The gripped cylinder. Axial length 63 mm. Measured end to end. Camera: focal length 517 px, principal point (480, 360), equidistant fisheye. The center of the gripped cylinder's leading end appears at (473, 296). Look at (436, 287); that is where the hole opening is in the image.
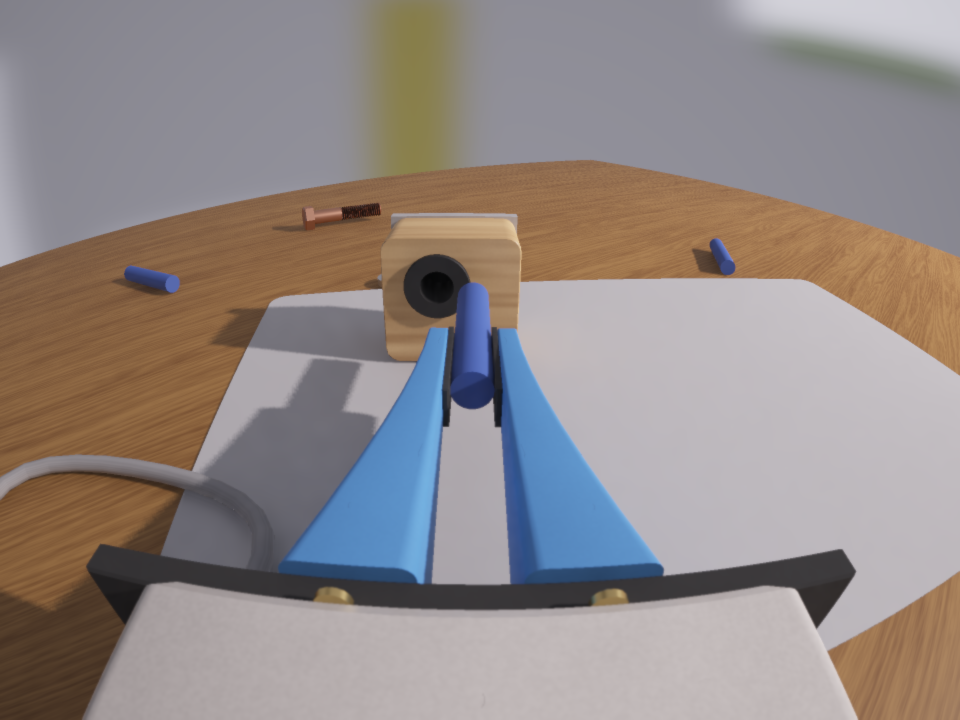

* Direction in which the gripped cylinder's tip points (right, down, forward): [-0.01, -0.47, 0.88]
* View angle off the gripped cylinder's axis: 21°
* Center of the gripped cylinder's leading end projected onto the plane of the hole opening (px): (473, 289)
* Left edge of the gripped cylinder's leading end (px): (457, 295)
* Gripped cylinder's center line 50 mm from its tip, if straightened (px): (472, 364)

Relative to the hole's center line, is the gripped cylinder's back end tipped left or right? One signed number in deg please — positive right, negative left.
0

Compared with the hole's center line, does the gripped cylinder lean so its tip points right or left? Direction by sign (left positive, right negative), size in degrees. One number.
0
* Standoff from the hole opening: 7.8 mm

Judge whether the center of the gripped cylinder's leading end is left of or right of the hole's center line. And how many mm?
Right, 13.4 mm
